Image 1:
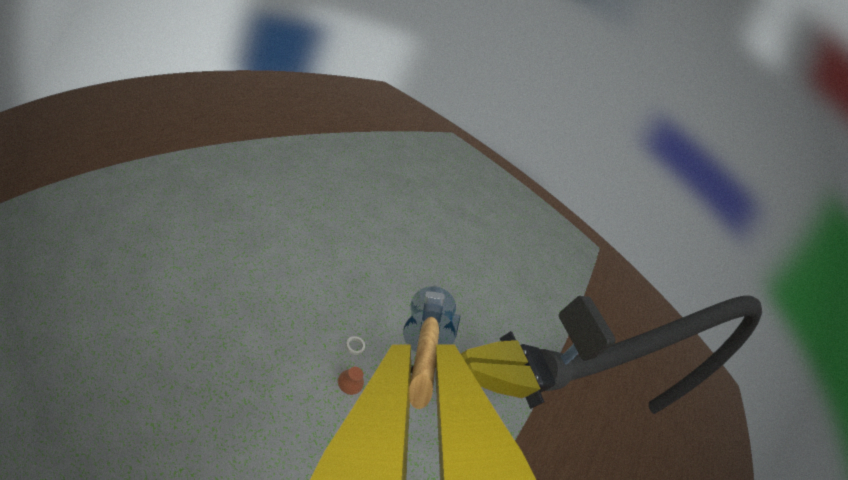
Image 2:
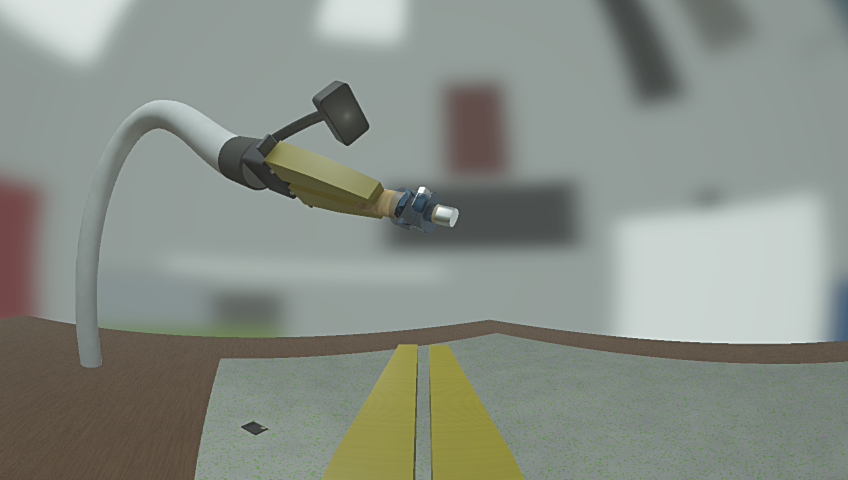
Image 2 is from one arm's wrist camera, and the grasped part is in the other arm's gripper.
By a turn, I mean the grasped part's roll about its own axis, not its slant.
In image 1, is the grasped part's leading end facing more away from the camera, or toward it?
Away
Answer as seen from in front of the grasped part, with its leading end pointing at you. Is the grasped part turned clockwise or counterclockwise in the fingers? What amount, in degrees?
Counterclockwise, 6.6 degrees
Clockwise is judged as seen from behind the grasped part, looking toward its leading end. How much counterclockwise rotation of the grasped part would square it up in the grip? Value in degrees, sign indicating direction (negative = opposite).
6.6
